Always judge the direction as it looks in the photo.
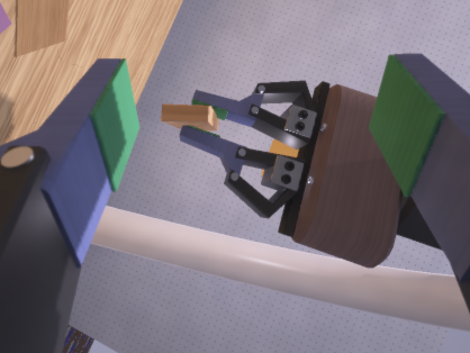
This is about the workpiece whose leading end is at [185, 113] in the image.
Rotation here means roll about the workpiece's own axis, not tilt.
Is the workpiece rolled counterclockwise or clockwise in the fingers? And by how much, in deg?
counterclockwise, 14.8 degrees
